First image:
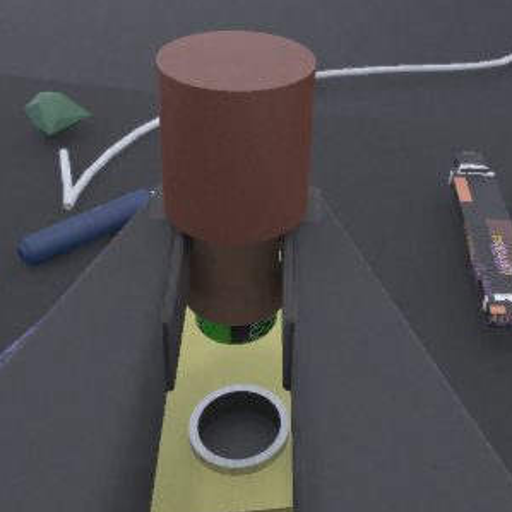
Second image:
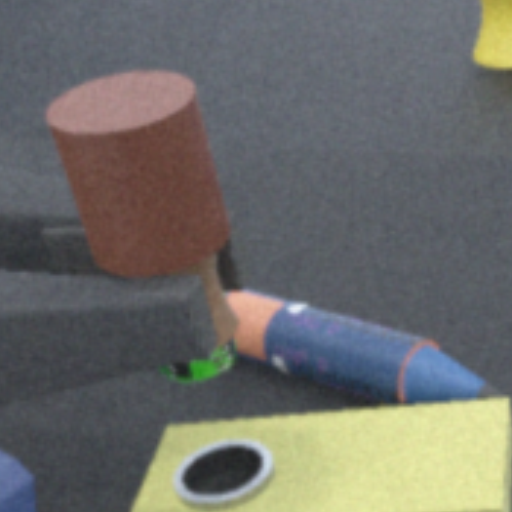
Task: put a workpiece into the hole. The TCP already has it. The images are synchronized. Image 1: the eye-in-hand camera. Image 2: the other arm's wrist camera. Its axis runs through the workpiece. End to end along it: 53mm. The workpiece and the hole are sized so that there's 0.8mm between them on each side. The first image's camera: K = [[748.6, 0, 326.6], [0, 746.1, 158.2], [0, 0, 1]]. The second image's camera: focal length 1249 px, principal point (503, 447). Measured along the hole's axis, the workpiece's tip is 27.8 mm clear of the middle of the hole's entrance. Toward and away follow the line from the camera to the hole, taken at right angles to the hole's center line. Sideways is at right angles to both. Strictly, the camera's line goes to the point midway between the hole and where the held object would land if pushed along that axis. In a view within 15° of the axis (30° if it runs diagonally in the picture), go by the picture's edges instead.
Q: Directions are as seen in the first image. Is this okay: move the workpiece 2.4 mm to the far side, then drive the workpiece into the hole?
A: Not yet. That move goes the wrong way. Tilt the workpiece's back end 2° to the near side, pivoting on its tip. Move the workpiece 2.4 mm to the near side. Then guide it straight in.
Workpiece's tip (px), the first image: (236, 317)
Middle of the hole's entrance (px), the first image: (239, 423)
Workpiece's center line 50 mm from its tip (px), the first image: (236, 76)
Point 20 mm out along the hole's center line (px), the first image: (236, 355)
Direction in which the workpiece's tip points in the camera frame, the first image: [-0.06, 0.87, 0.49]
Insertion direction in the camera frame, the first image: [-0.04, 0.85, 0.53]
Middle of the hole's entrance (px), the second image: (222, 469)
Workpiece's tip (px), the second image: (197, 358)
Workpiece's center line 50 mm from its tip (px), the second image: (126, 118)
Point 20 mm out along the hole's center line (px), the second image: (196, 391)
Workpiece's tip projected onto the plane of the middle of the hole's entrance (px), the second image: (233, 469)
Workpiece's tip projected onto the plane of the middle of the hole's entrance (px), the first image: (240, 414)
